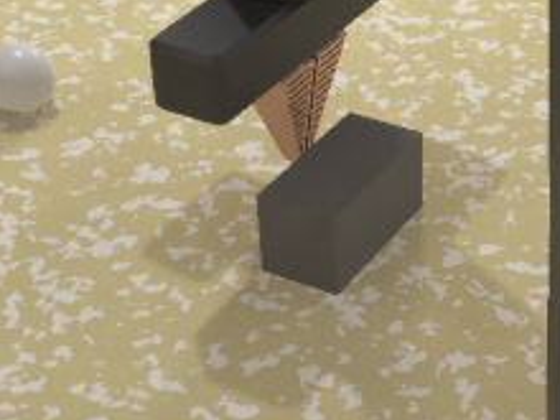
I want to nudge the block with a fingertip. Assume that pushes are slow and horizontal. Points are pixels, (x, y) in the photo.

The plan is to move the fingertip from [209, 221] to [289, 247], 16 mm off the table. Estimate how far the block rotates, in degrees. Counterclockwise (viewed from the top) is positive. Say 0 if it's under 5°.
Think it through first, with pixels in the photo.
In the photo, it goes mostly right.
The center of mass is at [343, 200]. Projected to the push's height, it's at [343, 207].
The push's line passes below the center of mass.
Pushing right, below the center of mass, turns it counterclockwise.
Answer: 23
